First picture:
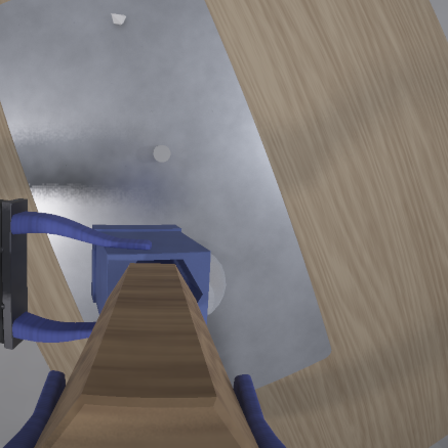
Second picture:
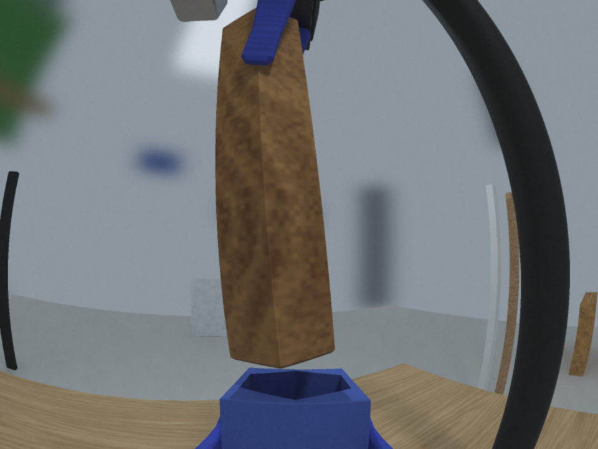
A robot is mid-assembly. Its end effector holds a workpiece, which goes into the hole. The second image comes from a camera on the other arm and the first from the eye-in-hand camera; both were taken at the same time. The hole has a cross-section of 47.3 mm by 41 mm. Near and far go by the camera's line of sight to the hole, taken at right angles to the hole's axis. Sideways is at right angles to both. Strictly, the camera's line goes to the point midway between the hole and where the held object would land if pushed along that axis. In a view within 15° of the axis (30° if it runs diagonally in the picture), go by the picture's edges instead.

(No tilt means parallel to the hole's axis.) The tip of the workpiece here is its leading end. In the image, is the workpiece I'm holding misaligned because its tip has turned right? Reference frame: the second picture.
Yes

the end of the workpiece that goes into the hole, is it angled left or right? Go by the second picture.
right

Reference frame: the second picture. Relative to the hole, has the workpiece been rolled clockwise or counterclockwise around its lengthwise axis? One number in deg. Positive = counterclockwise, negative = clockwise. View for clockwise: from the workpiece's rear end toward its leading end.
0

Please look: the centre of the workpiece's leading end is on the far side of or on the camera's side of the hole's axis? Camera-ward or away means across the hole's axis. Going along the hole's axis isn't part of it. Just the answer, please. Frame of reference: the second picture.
Camera's side

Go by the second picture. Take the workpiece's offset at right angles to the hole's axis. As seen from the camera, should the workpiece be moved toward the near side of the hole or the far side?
far

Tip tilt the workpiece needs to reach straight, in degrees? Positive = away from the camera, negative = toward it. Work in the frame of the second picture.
-12°

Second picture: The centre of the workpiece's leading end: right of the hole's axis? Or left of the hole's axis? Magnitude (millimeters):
Left, 5 mm

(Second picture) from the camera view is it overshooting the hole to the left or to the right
to the left
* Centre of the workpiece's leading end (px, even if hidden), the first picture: (151, 299)
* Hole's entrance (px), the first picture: (159, 297)
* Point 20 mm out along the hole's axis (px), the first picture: (168, 310)
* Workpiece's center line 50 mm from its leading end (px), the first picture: (150, 330)
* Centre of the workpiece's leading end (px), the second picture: (283, 348)
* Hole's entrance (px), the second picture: (295, 382)
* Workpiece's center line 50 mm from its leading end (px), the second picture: (271, 216)
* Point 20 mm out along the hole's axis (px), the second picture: (295, 335)
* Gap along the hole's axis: 16 mm
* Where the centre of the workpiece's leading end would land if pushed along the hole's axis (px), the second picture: (283, 386)
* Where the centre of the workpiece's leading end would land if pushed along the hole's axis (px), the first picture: (145, 289)

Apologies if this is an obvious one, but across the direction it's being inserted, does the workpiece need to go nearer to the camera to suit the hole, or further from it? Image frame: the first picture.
further

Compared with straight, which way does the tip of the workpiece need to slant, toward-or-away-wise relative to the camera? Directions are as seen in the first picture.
Toward the camera

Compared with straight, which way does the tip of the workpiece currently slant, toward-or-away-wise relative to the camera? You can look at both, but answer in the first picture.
Away from the camera

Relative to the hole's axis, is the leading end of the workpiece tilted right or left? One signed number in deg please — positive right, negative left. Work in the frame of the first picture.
7

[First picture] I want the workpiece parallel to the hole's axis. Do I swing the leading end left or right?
Left
